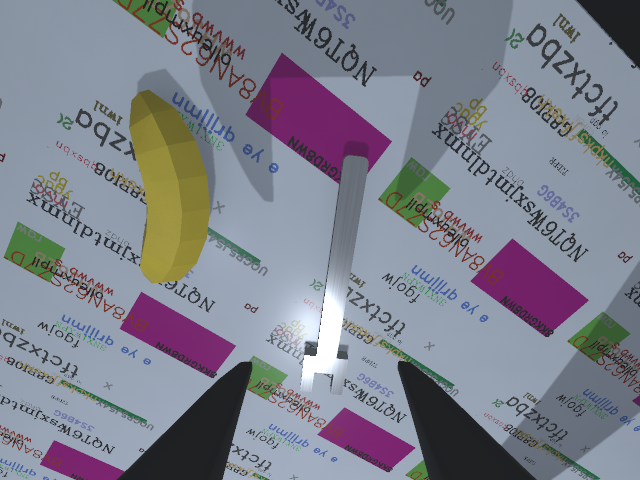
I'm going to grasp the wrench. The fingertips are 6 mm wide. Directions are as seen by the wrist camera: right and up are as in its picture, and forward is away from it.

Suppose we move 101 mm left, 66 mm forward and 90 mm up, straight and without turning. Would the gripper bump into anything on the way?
Yes

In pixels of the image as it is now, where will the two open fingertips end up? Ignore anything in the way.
(124, 190) and (220, 189)

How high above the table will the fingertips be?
-18 mm
